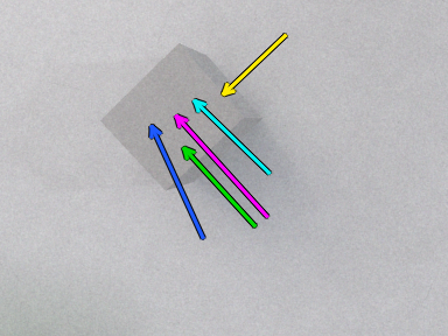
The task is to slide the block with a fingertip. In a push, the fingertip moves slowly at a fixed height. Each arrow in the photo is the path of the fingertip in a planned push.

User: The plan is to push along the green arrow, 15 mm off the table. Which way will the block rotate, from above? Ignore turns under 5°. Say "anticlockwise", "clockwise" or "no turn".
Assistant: clockwise
